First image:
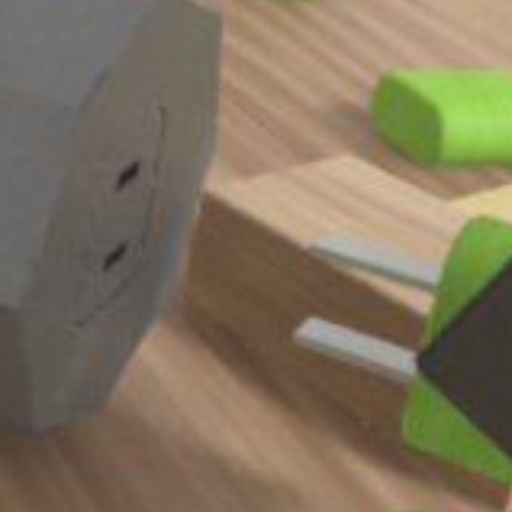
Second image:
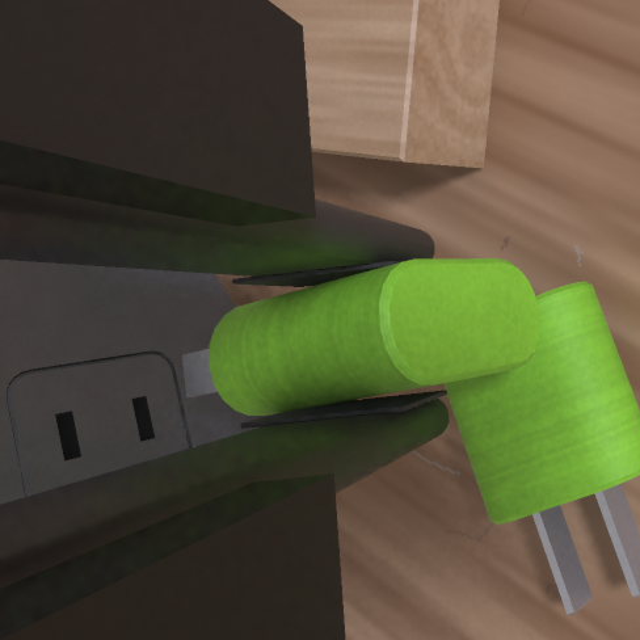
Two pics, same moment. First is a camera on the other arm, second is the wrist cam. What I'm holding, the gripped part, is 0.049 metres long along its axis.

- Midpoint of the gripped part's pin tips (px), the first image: (309, 286)
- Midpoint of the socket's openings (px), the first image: (121, 216)
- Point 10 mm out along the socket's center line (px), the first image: (188, 238)
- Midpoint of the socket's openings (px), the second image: (107, 426)
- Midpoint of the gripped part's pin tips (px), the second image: (225, 371)
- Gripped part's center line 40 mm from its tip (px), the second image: (419, 327)
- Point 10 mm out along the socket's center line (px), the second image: (145, 412)
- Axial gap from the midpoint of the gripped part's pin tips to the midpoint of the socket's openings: 26.8 mm
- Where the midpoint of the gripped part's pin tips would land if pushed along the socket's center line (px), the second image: (118, 410)
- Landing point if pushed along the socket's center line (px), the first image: (125, 225)

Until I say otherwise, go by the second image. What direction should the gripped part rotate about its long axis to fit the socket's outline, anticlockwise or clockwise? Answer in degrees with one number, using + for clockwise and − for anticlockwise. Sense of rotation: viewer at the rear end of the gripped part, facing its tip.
-3.1

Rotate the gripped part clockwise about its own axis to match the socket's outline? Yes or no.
No

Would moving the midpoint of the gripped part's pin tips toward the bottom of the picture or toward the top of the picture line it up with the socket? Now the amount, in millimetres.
Down, 1.9 mm

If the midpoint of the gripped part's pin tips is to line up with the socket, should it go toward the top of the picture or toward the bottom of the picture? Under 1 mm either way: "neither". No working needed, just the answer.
Down

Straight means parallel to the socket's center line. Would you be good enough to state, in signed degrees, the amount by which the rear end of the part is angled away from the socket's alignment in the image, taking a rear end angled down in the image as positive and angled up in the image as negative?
+5.2°

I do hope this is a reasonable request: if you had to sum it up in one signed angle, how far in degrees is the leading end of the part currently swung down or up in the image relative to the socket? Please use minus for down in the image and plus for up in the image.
+5.2°

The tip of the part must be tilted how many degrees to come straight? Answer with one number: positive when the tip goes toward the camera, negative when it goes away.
+3.0°

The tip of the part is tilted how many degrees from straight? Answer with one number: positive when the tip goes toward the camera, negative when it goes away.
-3.0°

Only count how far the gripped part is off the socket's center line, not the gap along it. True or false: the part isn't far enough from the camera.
False

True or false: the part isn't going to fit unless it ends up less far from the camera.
True
